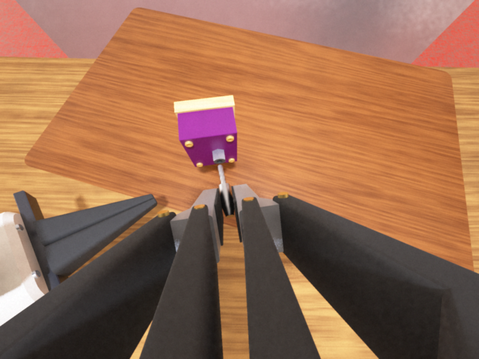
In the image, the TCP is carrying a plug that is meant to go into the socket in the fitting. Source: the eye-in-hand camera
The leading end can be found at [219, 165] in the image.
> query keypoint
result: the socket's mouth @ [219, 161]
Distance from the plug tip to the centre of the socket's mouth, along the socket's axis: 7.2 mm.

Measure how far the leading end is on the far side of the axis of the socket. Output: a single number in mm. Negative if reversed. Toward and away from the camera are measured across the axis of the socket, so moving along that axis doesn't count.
-7.6
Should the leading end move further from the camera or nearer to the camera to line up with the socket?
Further
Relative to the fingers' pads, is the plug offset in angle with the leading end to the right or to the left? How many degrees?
Left, 3 deg
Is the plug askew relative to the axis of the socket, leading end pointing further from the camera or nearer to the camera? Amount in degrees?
Further, 12 deg
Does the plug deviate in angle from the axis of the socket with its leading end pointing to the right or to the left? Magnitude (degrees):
Left, 3 deg
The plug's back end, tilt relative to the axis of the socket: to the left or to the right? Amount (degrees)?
Right, 3 deg
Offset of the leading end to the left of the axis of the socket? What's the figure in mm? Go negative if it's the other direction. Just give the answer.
+0.2
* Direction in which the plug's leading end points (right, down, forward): [-0.22, -0.85, 0.48]
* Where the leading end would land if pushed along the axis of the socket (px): [218, 157]
